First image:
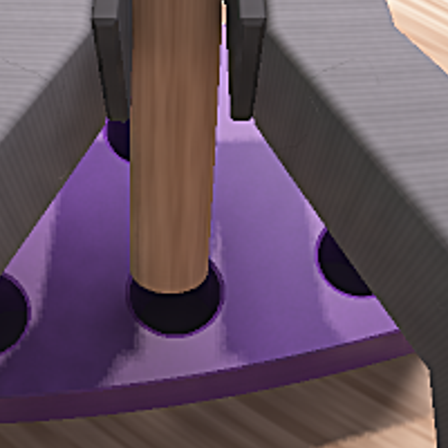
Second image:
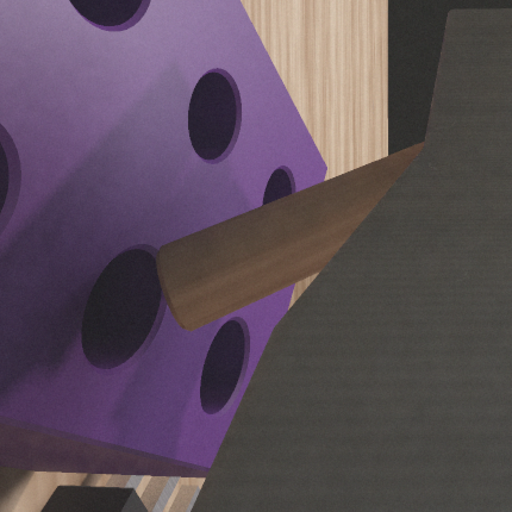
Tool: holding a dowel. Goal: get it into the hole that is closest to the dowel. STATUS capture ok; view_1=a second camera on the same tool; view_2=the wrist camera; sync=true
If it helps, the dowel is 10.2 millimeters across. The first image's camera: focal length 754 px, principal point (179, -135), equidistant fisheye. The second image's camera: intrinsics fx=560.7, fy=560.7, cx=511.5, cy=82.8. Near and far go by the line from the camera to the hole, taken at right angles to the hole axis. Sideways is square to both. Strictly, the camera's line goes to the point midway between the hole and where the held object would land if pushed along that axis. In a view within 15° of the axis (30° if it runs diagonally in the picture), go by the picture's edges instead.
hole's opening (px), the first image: (175, 291)
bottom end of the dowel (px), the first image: (168, 271)
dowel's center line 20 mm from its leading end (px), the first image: (172, 146)
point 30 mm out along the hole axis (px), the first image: (172, 218)
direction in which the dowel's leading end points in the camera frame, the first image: [-0.03, 0.99, 0.16]
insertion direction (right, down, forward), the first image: [0.01, 0.73, 0.68]
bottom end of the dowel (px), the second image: (172, 289)
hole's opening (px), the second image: (130, 307)
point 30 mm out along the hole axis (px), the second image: (394, 314)
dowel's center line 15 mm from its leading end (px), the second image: (305, 232)
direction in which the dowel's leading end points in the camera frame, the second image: [-0.85, 0.32, -0.41]
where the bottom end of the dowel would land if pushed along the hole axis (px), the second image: (135, 288)
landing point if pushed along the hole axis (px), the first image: (169, 279)
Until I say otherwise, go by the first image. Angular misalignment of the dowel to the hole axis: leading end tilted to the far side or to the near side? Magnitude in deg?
near side, 33°
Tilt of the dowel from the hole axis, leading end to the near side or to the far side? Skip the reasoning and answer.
near side
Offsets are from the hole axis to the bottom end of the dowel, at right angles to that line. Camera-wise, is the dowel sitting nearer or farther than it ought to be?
farther
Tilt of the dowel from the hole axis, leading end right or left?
left
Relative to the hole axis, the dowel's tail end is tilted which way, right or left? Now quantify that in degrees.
right, 4°
